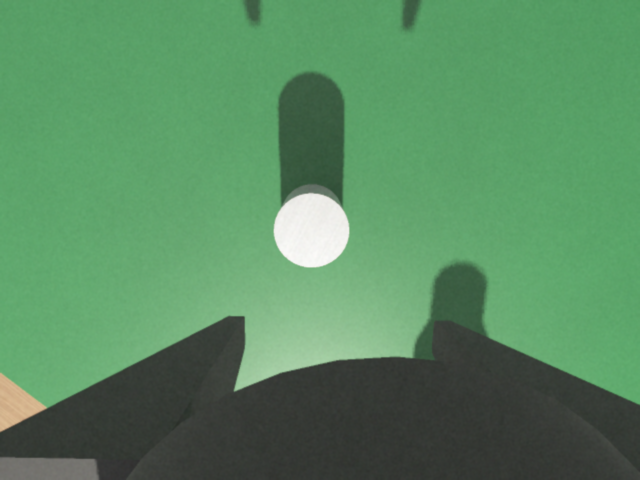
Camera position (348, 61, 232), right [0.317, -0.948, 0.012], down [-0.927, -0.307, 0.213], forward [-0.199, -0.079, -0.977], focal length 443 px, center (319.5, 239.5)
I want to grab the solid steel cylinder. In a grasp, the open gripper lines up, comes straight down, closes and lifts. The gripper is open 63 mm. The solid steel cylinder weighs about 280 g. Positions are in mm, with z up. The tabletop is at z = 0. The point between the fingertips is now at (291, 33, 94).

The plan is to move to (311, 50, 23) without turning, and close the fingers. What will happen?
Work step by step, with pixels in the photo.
Open fingertips: (246, 223) and (377, 227)
Their height above the table: 23 mm
Way in: clear.
The fingers overlap it by 21 mm from their tips.
Width at the pads: 32 mm
Once gripped, the pads press on it head-on.
Weight: about 280 g
Center of mass: (311, 222), 1 mm horizontally from the middle of where it's gripped
The pads can hold that.
Answer: It's held firmly, and lifts cleanly.

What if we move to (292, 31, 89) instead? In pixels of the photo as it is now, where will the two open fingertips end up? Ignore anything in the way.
(255, 325) and (436, 329)

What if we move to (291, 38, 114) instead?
(218, 354) and (434, 359)

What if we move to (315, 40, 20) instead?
(269, 220) and (398, 223)

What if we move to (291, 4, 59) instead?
(325, 317) and (475, 320)

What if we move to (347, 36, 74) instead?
(291, 164) and (469, 169)

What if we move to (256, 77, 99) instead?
(86, 393) and (276, 397)
